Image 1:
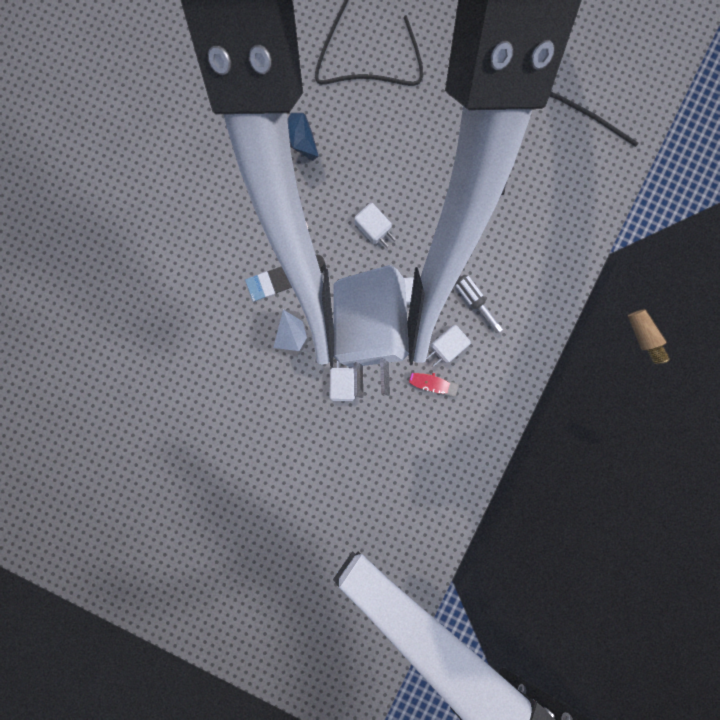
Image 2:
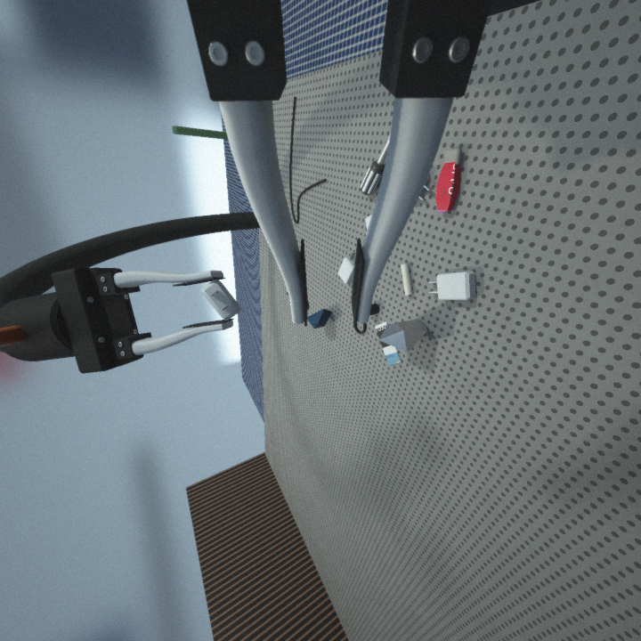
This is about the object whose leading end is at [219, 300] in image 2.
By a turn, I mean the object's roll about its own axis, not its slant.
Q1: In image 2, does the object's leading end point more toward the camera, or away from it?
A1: toward
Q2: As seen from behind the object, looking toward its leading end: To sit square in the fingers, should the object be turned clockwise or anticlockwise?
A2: anticlockwise
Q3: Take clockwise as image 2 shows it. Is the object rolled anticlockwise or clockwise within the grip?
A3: anticlockwise
